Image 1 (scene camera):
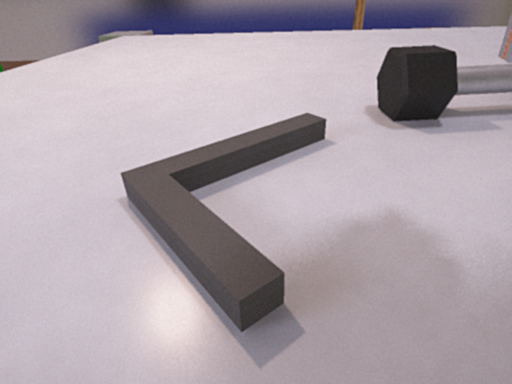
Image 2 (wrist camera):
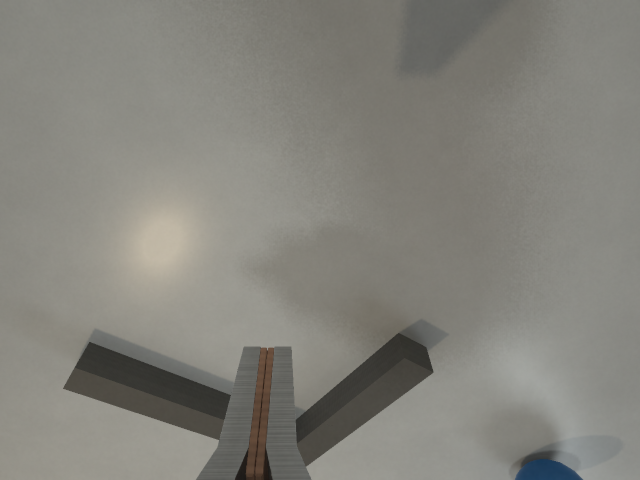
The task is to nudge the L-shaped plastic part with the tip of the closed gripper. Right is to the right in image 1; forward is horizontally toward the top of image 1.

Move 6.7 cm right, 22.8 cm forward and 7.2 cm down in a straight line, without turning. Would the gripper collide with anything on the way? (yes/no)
yes
